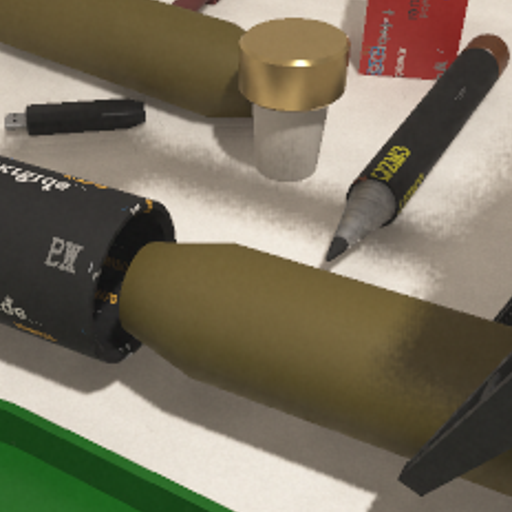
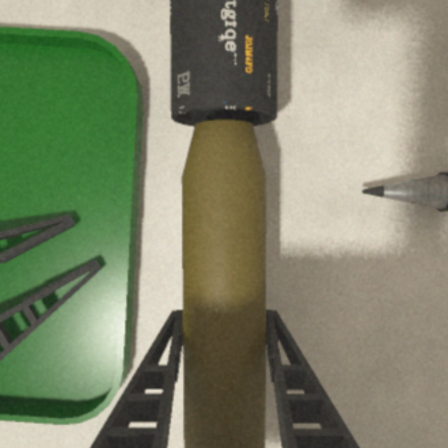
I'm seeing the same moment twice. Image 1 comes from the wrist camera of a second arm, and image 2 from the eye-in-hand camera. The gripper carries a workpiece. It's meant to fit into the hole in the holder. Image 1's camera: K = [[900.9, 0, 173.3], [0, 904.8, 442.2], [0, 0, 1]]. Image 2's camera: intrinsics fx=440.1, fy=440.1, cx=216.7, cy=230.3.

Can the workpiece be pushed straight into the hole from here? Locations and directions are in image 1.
Yes. It's lined up and straight, so guide it straight in.
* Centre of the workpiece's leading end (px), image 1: (143, 288)
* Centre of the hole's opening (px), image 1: (135, 284)
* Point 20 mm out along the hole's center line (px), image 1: (219, 312)
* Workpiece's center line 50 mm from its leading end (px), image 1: (368, 363)
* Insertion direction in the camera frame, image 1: [-0.87, -0.35, 0.36]
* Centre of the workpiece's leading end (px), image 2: (223, 125)
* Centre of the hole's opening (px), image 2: (224, 119)
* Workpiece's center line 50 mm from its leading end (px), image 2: (224, 274)
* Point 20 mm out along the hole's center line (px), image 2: (224, 180)
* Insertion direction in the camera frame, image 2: [0.00, -1.00, -0.06]
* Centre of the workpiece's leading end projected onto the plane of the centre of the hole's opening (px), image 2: (223, 119)
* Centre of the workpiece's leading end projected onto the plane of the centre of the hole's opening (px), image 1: (135, 285)
